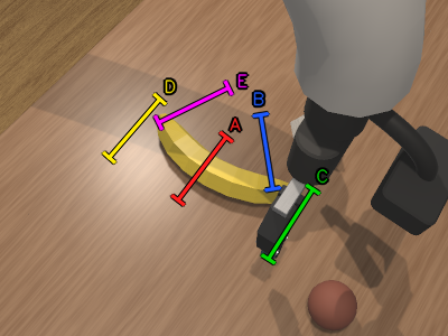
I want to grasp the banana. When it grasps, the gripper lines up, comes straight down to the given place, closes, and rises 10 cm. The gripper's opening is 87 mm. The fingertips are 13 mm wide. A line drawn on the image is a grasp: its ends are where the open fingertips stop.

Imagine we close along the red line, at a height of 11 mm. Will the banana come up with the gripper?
Yes
